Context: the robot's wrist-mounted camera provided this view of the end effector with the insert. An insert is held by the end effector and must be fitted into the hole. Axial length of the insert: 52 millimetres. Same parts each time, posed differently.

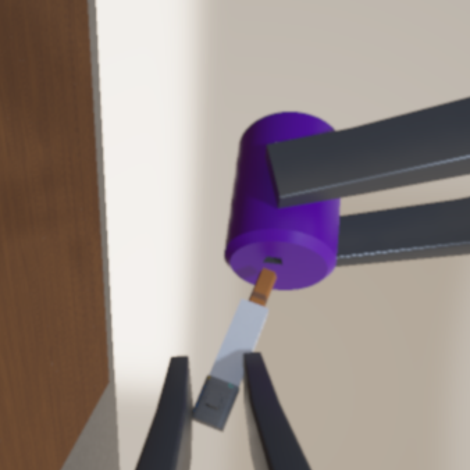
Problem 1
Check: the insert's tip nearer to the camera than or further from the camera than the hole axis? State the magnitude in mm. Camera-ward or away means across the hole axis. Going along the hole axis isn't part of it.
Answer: Further, 1 mm
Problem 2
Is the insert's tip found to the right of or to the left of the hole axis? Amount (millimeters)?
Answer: Left, 1 mm
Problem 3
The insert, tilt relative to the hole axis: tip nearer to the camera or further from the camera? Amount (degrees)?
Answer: Nearer, 1 degree
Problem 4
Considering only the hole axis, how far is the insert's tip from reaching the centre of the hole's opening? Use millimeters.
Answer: 3 mm

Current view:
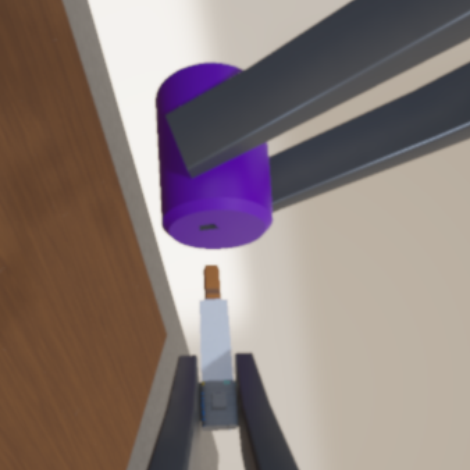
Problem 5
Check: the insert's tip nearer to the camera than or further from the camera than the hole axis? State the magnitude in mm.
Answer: Further, 1 mm
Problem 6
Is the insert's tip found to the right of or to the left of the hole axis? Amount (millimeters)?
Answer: 0 mm
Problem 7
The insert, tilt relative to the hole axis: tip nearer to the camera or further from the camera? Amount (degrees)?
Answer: Further, 10 degrees
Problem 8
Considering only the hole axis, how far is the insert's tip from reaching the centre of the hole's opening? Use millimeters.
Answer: 12 mm

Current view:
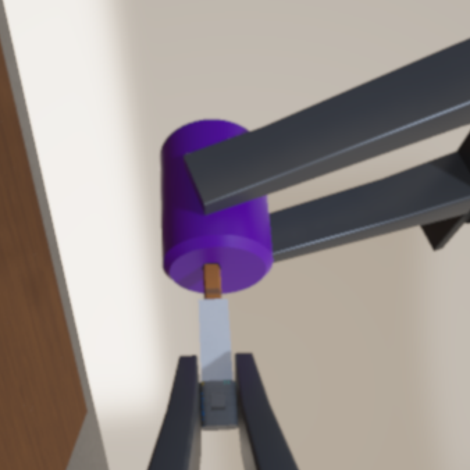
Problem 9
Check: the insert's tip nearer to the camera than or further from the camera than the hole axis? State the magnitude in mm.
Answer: 0 mm
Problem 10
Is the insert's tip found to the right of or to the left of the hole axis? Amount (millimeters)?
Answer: 0 mm
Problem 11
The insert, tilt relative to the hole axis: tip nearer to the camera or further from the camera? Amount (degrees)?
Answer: 0 degrees
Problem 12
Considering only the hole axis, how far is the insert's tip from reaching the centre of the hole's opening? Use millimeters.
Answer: 0 mm
